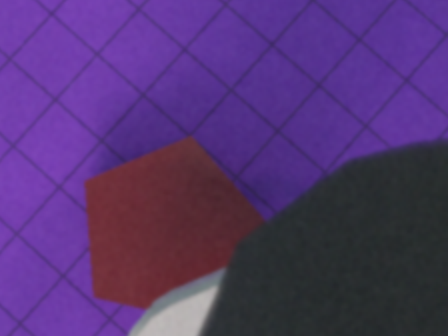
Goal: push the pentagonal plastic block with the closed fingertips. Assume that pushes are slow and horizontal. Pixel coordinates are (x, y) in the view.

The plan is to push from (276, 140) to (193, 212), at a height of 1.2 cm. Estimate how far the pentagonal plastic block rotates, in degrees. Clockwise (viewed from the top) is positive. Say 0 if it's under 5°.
0
